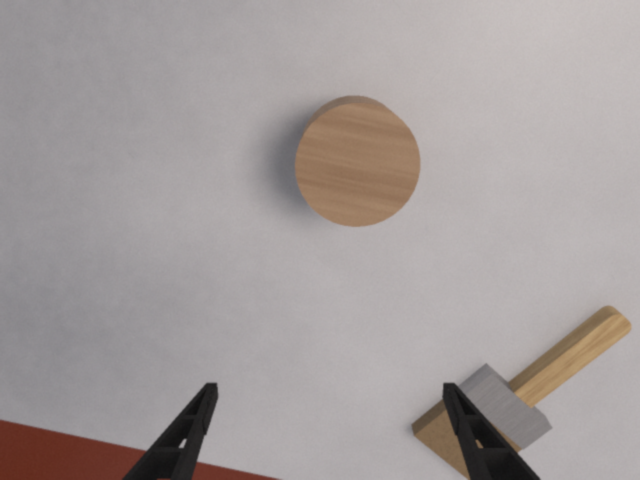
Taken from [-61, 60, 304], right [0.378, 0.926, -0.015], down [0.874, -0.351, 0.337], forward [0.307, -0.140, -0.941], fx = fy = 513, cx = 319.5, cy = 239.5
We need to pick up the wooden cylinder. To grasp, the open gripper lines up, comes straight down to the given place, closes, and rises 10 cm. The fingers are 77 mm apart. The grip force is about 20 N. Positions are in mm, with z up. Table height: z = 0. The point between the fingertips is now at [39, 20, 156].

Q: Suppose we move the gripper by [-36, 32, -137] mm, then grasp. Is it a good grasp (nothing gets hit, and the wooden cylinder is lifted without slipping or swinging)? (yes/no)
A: yes

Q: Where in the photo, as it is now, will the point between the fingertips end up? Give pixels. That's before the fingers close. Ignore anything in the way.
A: [357, 174]

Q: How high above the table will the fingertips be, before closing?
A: 19 mm
